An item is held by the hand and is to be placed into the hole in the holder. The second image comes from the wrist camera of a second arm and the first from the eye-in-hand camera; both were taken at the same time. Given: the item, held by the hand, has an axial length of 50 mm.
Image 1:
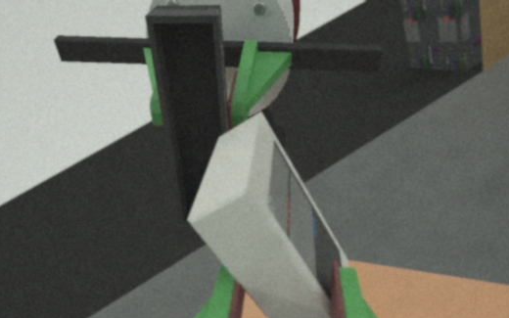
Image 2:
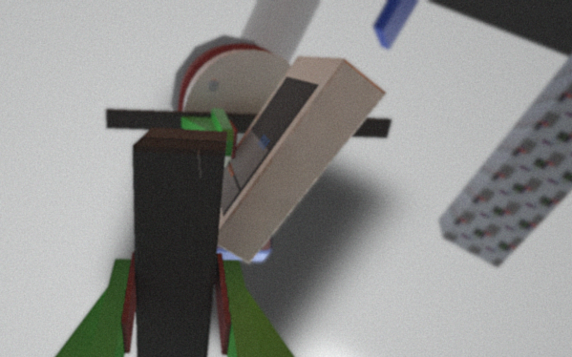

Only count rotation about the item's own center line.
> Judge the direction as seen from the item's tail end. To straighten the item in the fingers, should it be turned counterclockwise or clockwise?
Clockwise

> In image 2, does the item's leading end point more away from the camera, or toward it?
Toward
